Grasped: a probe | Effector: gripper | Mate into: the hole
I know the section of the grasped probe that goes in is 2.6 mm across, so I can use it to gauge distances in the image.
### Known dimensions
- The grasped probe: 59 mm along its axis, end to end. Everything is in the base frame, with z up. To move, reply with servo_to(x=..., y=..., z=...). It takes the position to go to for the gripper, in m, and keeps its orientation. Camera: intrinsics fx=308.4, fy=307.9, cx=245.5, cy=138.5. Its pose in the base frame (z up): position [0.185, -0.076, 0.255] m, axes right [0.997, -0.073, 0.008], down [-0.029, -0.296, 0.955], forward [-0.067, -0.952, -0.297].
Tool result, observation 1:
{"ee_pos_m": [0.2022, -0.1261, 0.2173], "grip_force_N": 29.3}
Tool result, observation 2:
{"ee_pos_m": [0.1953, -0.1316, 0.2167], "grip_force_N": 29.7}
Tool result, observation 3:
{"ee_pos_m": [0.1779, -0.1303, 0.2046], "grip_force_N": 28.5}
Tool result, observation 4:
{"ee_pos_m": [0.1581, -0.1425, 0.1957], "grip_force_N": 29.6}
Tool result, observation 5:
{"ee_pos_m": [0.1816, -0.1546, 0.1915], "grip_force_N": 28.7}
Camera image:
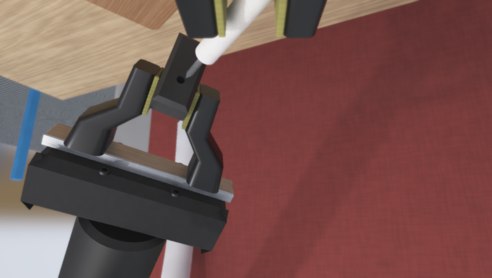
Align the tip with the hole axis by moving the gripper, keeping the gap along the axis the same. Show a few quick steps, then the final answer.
Now at [0.1816, -0.1546, 0.1915]
Move by [-0.0016, 0.0007, 0.0000]
x: 0.1816 - 0.0016 = 0.1800
y: -0.1546 + 0.0007 = -0.1539
z: 0.1915 + 0.0000 = 0.1915
So: servo_to(x=0.1800, y=-0.1539, z=0.1915)
